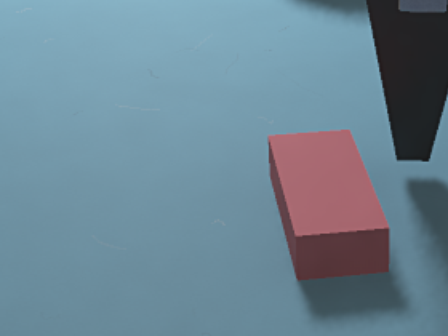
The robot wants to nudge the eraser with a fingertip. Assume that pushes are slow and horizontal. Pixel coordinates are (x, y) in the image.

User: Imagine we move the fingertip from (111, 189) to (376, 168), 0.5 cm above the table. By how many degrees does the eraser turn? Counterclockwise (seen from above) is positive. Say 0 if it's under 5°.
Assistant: -53
